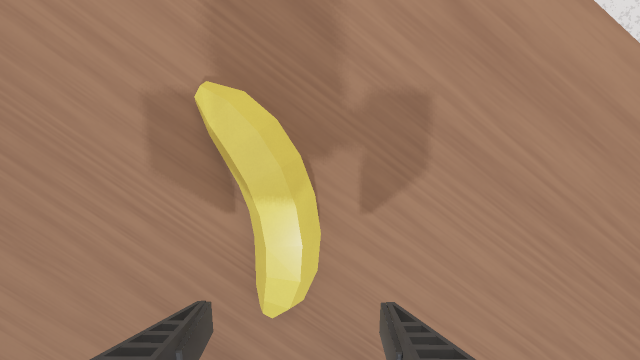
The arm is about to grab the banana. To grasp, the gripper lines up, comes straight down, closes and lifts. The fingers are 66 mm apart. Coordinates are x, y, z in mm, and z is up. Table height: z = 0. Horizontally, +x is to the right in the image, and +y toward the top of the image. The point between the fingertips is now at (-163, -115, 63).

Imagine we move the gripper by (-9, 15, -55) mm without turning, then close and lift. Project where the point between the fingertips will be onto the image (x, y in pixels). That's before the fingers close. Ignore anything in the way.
(287, 230)

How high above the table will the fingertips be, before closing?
8 mm

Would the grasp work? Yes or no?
Yes

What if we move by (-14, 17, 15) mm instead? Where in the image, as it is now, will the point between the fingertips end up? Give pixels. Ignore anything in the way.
(251, 299)

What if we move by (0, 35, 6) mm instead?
(293, 240)

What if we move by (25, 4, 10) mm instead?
(364, 325)
